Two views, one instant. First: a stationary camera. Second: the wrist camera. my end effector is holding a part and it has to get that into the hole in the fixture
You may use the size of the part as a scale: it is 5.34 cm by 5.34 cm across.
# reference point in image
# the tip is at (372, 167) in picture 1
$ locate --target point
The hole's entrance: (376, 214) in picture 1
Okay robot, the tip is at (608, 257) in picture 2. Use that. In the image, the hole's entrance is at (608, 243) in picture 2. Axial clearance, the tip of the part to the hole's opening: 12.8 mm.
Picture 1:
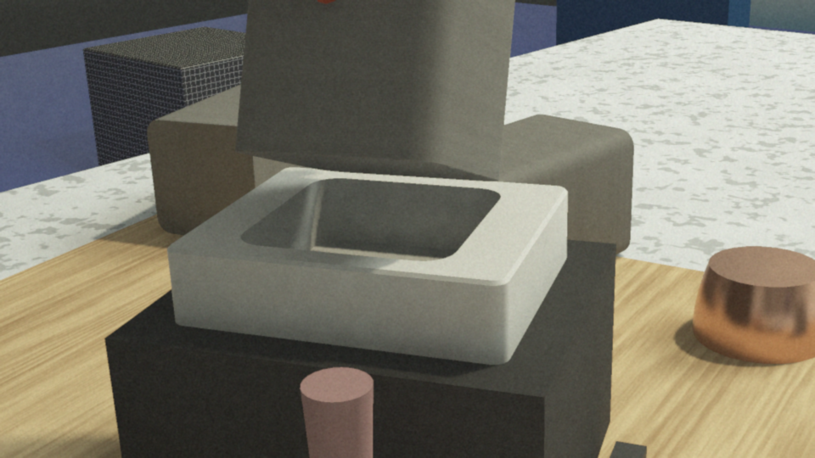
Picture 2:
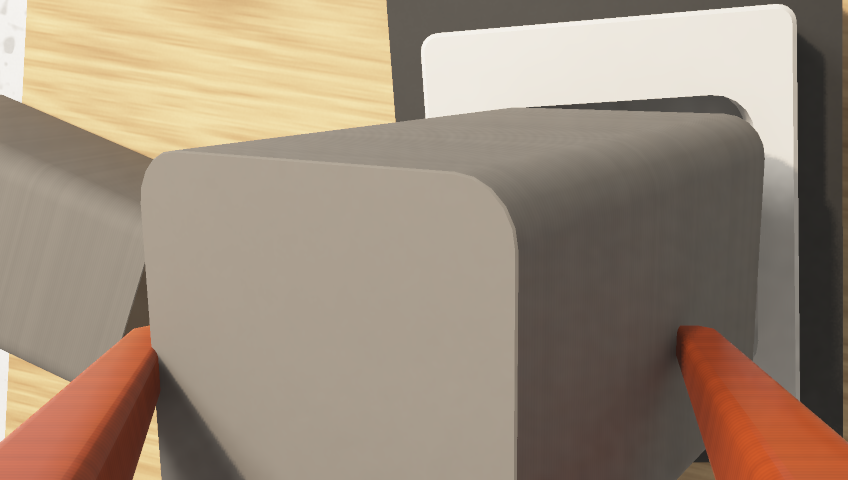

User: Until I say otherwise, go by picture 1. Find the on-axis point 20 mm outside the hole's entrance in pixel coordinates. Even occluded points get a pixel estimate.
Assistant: (372, 139)
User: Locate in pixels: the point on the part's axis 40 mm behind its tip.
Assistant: (386, 8)
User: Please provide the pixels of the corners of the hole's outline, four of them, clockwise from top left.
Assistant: (229, 242), (320, 176), (507, 190), (446, 263)
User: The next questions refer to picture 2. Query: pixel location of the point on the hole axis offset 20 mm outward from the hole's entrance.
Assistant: (604, 264)
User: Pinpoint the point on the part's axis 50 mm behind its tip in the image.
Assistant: (460, 326)
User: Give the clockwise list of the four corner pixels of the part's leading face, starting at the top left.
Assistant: (482, 106), (767, 114), (749, 427), (482, 370)
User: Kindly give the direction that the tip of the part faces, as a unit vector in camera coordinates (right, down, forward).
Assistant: [0.57, -0.17, 0.80]
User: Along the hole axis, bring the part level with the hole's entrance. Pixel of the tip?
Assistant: (610, 245)
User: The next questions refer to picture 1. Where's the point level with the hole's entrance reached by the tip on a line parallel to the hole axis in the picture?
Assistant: (374, 215)
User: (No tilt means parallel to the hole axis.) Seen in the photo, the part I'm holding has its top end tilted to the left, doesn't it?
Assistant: No
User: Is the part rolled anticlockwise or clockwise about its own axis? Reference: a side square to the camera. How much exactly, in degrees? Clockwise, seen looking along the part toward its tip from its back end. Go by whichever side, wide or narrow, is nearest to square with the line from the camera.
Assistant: clockwise, 25°
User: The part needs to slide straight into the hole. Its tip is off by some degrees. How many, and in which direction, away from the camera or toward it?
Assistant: 21 degrees, toward the camera.
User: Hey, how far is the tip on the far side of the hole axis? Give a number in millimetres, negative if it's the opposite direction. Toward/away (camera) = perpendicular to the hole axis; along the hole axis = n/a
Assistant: 0
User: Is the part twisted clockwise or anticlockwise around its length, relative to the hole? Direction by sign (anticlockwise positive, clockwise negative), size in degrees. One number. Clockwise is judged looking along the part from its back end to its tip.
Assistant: -4
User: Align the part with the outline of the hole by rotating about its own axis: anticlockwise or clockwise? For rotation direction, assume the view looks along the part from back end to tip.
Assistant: anticlockwise
